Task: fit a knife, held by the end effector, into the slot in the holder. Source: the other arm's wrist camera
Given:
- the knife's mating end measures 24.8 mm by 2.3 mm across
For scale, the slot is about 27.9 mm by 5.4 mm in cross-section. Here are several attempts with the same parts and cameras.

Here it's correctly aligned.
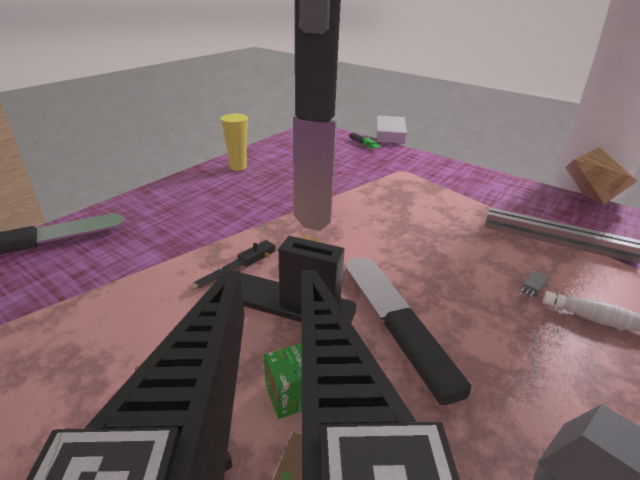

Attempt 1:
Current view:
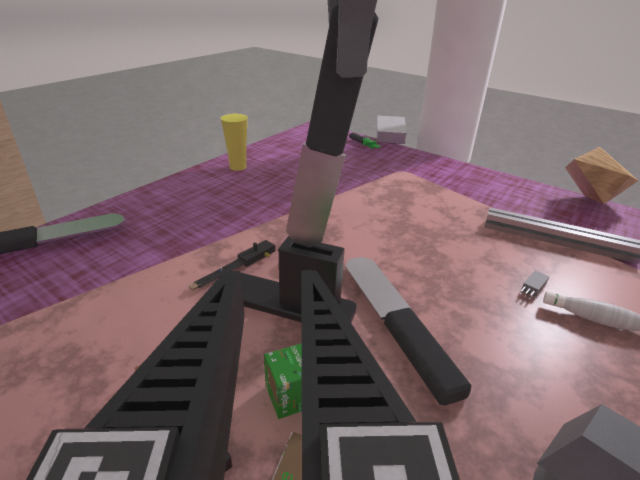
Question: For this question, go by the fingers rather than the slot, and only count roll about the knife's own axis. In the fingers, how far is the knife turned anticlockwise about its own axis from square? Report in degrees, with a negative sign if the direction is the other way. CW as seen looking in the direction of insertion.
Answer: -20

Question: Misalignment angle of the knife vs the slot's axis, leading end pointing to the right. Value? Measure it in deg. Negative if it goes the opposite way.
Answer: -10

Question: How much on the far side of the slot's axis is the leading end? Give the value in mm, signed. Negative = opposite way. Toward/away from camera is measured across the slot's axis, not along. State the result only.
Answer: 2.4

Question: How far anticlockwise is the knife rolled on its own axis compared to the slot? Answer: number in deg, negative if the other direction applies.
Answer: 8

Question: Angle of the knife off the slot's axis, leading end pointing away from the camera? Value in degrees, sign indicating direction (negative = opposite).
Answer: 7

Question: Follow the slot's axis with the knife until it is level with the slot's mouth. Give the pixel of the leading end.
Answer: (302, 246)

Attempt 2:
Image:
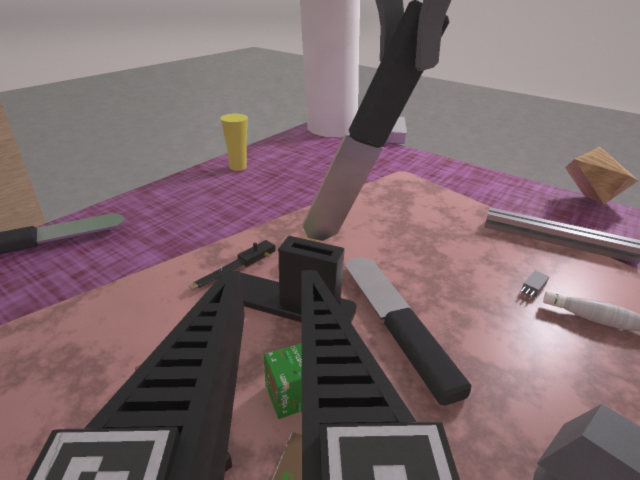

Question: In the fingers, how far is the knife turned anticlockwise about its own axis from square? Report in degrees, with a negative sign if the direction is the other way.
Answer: -20

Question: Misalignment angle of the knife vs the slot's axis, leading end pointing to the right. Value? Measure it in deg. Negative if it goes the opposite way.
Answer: -21

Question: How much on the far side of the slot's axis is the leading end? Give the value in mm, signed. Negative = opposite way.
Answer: -1.4

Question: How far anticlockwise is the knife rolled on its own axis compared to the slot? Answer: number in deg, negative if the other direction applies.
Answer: 35

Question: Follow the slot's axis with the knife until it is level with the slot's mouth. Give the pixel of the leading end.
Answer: (314, 249)

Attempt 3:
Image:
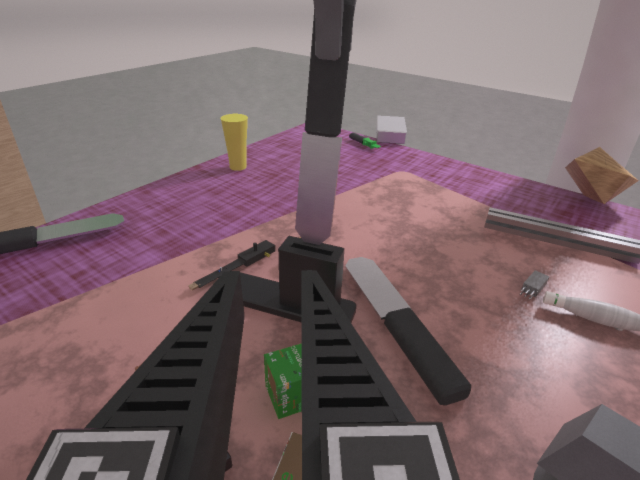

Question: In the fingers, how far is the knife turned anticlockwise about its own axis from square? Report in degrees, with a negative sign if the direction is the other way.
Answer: 0

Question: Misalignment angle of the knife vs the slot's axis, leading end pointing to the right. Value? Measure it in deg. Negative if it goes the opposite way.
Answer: -4

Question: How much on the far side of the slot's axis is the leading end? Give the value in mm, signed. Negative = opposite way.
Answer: 5.2

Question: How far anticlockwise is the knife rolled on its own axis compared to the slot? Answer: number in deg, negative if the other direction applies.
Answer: 0

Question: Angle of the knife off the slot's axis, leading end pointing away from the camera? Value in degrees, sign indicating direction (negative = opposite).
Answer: -11

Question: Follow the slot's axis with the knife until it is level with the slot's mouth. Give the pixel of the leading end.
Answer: (311, 243)

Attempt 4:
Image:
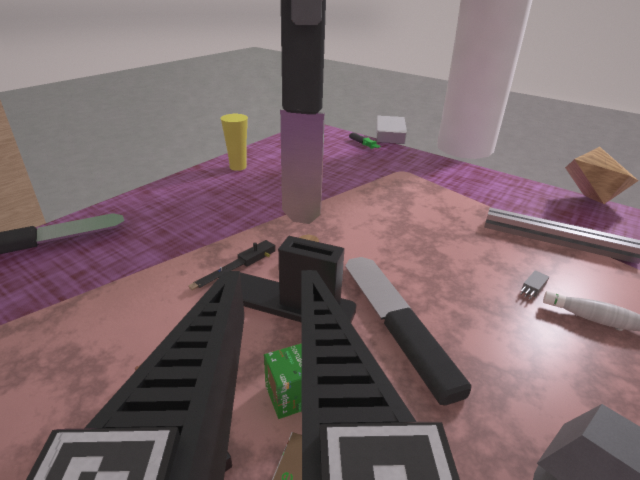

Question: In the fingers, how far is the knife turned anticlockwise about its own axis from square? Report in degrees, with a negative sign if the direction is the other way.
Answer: -15

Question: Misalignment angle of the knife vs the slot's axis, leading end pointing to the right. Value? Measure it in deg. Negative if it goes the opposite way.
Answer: 0

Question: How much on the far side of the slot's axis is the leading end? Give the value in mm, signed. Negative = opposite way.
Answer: 1.9

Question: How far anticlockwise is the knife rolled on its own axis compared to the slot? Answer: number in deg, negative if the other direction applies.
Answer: 7

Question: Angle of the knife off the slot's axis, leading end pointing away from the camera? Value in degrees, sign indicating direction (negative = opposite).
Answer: 0

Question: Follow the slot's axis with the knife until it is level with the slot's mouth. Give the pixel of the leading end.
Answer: (301, 246)

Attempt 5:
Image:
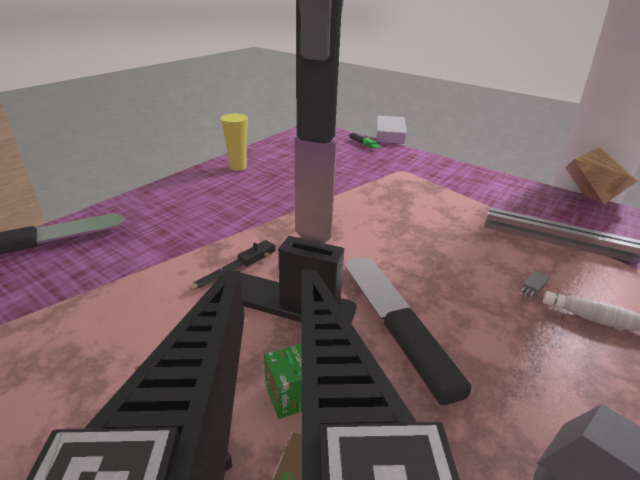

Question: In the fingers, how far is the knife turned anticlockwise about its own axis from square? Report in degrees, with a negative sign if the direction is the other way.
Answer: 0

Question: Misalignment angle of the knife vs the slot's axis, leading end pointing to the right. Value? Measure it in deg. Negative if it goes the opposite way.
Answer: 0

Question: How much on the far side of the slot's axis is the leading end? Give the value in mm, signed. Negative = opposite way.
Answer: 1.1

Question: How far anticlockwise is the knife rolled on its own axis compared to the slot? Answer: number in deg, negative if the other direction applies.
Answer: 0

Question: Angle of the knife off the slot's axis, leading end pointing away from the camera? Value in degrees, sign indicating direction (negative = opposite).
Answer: 0

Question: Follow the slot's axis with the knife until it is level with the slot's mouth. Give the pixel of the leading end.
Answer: (312, 247)

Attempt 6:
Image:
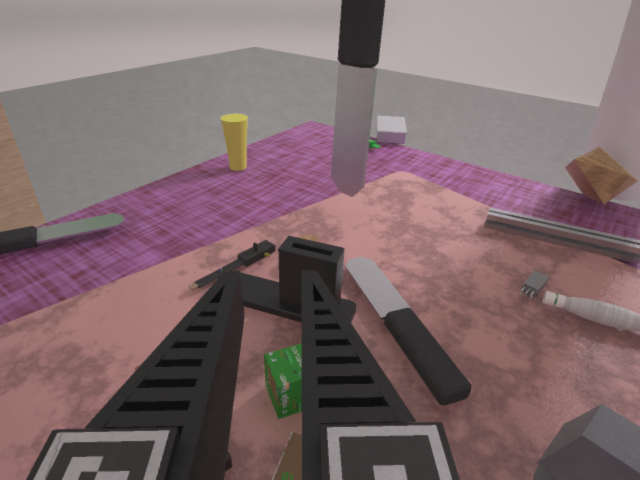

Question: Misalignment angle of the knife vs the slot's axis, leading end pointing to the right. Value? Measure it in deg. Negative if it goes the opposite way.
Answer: -1

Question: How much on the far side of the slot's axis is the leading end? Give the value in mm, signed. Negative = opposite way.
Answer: -4.5

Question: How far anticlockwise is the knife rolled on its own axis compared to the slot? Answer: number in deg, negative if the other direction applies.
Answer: -27

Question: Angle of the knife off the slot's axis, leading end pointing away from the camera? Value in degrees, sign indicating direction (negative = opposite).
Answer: -4

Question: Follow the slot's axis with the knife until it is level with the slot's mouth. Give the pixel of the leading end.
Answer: (341, 253)

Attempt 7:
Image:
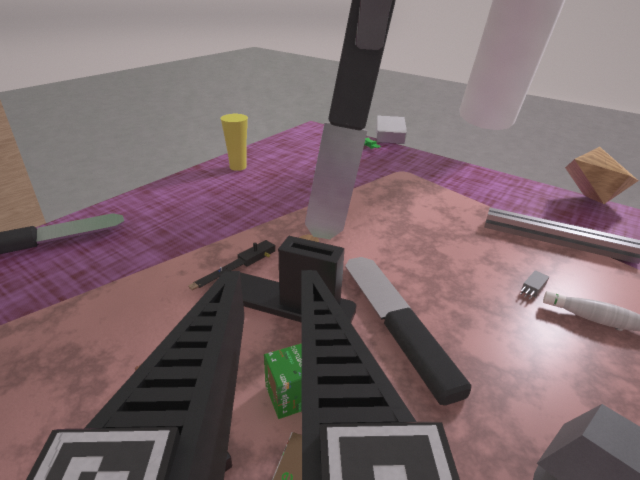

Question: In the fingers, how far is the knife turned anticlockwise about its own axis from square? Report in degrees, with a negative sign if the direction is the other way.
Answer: -2

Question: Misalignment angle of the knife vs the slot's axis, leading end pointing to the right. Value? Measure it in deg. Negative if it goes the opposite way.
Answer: -9

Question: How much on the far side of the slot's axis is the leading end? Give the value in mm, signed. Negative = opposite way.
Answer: -3.5

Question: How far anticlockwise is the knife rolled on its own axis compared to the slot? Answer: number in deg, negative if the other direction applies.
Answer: 20

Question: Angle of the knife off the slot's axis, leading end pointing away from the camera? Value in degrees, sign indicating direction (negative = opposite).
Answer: -8

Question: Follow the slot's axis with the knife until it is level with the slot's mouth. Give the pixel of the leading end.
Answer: (321, 251)
